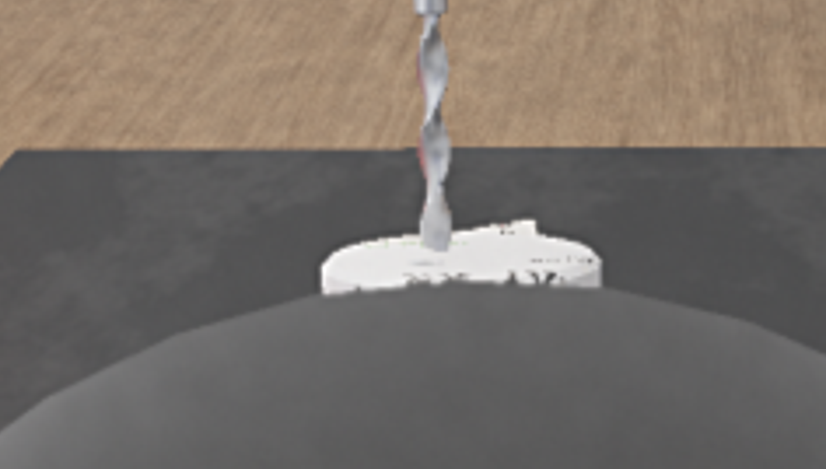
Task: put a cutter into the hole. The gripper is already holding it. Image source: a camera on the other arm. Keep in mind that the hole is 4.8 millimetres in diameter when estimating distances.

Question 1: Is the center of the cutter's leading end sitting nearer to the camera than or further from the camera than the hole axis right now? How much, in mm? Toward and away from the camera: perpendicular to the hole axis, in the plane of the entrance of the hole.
Unclear from this view: somewhere between 3.0 mm nearer and 8.0 mm further. I'd look again from closer, or from another side.

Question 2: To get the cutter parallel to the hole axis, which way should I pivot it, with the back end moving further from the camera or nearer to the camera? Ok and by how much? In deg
6.2 degrees further

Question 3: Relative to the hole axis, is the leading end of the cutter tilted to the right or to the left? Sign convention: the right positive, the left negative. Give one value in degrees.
-0.2
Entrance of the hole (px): (426, 262)
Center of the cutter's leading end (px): (436, 248)
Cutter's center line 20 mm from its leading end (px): (433, 108)
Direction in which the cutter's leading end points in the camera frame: [0.01, 0.96, 0.26]
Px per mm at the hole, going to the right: 7.2
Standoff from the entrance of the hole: 1.4 mm
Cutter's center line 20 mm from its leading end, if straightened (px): (432, 106)
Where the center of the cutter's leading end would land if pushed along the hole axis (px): (436, 258)
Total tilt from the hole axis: 6.2 degrees
